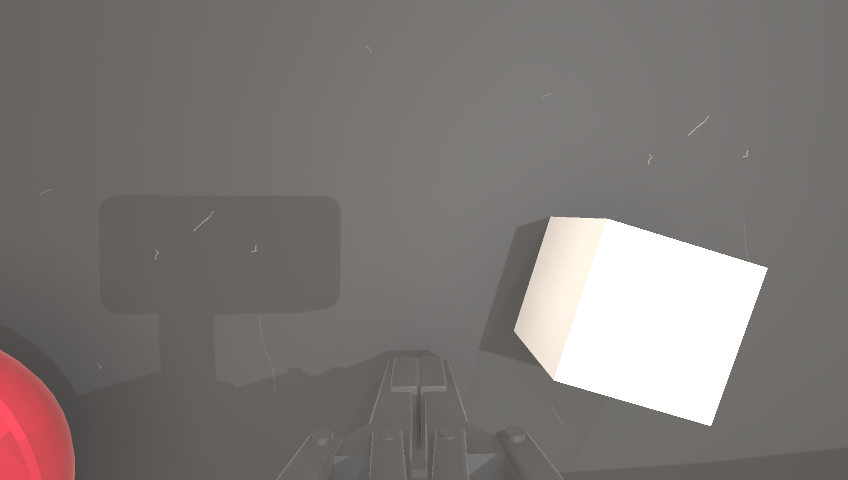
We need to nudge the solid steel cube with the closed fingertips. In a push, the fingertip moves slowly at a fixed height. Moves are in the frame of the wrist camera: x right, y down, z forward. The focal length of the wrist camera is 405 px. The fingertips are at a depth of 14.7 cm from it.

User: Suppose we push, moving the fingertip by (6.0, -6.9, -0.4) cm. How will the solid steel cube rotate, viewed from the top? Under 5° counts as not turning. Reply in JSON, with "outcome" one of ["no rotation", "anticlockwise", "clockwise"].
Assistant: {"outcome": "clockwise"}

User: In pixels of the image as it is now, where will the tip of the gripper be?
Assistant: (589, 193)

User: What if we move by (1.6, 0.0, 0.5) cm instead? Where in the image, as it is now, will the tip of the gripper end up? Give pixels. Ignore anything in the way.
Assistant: (461, 378)

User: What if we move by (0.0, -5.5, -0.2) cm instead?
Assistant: (418, 230)
